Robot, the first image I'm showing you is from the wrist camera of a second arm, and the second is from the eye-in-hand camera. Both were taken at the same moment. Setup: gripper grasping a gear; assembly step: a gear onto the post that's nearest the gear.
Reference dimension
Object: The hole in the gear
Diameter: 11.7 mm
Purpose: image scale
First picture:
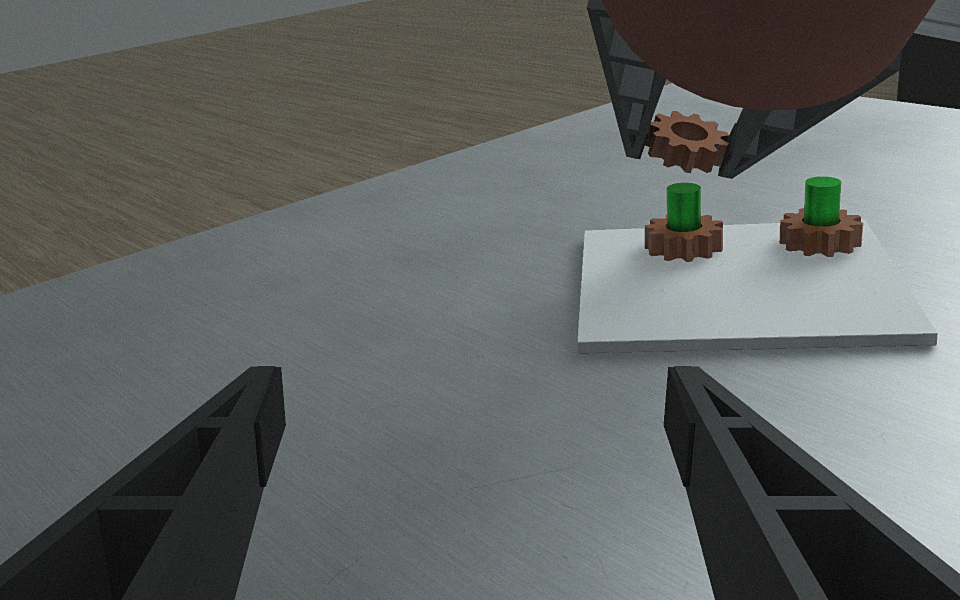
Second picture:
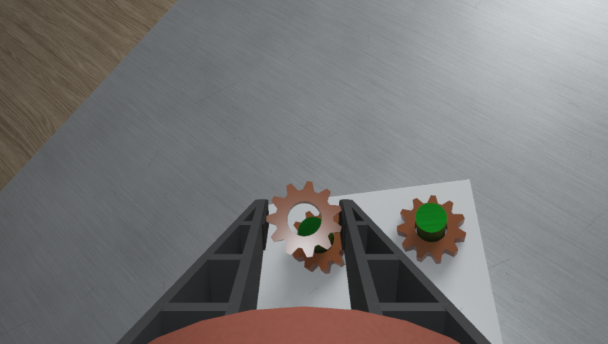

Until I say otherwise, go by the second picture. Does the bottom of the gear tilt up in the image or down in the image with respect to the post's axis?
up
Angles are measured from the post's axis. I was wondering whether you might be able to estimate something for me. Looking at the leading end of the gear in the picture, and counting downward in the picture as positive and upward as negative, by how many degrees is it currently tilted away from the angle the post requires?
-12.3°
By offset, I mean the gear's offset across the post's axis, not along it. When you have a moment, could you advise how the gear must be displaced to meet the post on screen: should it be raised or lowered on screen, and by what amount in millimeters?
Lowered, 1 mm
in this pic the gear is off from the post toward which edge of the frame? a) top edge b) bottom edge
a
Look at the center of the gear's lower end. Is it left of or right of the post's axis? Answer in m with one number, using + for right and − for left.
0.000
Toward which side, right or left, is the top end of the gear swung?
right
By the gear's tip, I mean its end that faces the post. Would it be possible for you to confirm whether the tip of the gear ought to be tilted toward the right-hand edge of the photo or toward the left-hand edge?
It ought to be tilted toward the right-hand edge.
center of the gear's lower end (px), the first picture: (683, 152)
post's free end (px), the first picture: (683, 187)
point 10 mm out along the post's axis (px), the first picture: (683, 157)
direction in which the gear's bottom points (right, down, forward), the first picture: [-0.13, 0.78, 0.62]
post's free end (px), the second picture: (311, 230)
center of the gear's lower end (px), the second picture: (304, 220)
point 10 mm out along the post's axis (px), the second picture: (305, 223)
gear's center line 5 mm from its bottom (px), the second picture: (304, 219)
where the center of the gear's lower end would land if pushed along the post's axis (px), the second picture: (312, 228)
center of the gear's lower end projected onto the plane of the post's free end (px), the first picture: (683, 187)
